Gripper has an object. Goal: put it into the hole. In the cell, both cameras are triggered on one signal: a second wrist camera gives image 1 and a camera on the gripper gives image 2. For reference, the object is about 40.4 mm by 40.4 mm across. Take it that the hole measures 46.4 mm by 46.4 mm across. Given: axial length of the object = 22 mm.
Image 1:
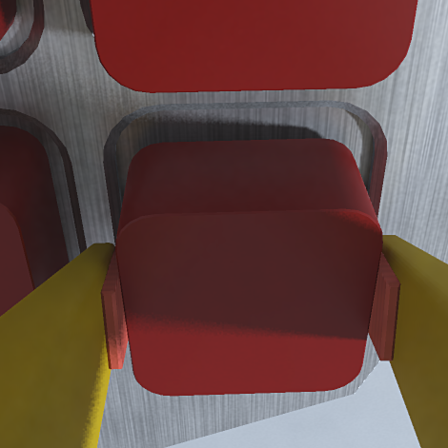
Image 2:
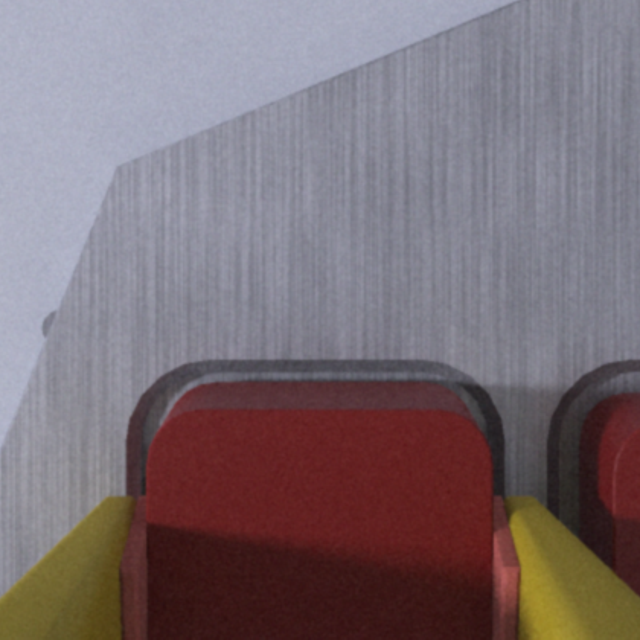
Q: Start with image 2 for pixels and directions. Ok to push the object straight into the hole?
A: Yes. It's lined up and straight, so slide it straight in.
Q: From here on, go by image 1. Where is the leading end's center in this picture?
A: [242, 233]
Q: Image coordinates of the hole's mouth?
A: [245, 224]
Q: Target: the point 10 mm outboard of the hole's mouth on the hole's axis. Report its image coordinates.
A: [247, 257]
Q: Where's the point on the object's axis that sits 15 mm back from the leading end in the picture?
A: [246, 285]
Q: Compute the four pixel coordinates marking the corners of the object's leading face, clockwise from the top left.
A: [124, 142], [359, 136], [338, 307], [144, 313]
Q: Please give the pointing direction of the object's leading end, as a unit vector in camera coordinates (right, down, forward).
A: [-0.03, -0.59, 0.81]
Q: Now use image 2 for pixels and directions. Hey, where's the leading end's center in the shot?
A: [319, 534]
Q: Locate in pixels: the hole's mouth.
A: [315, 549]
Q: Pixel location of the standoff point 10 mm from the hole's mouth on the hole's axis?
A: [315, 570]
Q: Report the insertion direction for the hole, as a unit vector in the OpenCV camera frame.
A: [-0.01, -0.01, 1.00]
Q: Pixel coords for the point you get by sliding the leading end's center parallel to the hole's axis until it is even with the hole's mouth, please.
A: [319, 534]
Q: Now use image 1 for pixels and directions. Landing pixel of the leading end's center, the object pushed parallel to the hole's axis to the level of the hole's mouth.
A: [241, 232]
